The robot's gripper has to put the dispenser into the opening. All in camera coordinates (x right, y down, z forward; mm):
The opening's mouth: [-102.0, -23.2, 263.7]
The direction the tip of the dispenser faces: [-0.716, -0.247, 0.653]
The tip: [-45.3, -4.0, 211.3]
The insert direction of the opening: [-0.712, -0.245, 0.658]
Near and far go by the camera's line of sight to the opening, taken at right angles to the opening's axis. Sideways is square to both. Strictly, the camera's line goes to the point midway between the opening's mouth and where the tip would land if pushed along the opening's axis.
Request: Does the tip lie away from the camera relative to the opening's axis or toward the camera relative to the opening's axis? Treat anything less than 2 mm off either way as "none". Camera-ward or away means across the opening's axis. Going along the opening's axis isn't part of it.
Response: none

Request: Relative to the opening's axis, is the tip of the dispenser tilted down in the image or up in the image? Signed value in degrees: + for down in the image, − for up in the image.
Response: 0

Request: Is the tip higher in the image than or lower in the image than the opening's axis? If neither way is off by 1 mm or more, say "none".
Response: none
